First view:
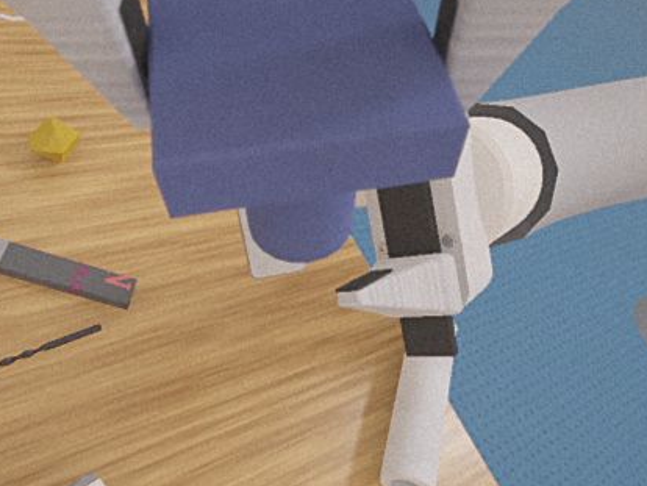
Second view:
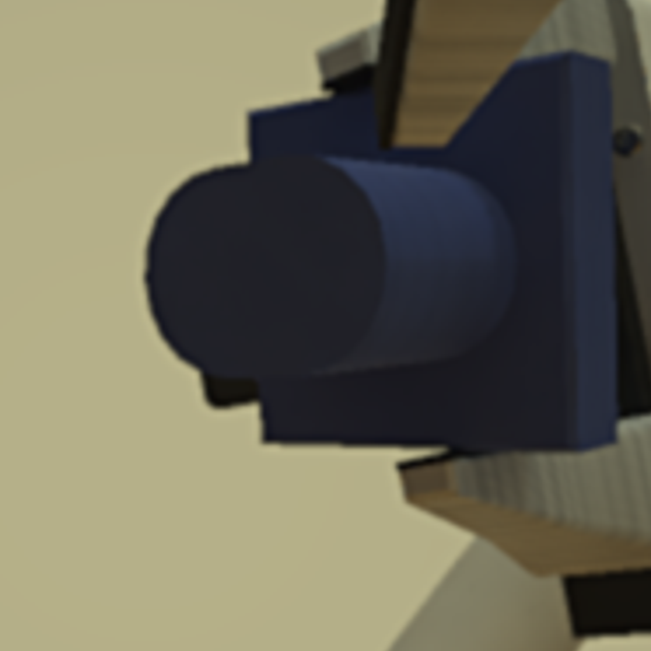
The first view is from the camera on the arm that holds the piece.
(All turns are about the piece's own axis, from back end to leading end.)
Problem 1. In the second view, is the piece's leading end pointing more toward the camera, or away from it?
toward
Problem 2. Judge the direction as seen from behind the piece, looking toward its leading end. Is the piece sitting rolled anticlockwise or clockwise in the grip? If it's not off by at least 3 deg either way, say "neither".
anticlockwise
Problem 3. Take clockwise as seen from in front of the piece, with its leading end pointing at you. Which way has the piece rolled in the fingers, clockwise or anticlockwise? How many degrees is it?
10 deg clockwise
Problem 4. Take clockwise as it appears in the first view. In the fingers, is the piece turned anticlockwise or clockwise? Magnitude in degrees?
10 deg anticlockwise
